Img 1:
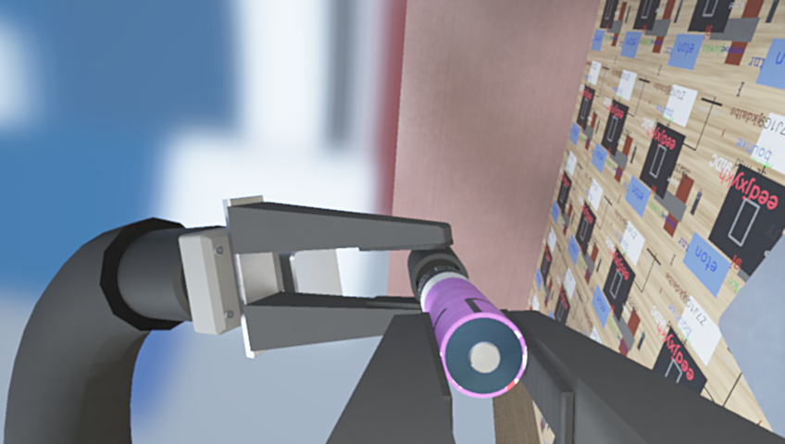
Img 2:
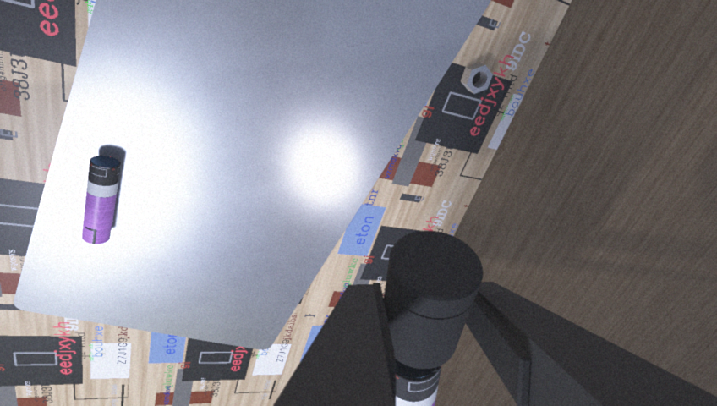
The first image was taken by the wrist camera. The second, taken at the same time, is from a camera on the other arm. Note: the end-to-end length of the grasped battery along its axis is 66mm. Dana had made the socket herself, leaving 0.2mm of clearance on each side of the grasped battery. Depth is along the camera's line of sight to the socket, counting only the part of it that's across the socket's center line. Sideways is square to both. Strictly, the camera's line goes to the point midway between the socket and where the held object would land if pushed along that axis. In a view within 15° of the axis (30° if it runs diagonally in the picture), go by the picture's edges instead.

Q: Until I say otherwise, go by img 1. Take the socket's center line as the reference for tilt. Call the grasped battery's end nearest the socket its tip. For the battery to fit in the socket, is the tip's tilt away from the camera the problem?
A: Yes

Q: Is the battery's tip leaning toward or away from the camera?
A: It's leaning away from the camera.

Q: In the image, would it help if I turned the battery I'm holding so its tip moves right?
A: Yes

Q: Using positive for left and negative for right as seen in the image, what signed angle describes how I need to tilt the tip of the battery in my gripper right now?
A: -2°

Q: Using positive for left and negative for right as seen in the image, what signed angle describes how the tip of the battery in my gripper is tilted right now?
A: 2°
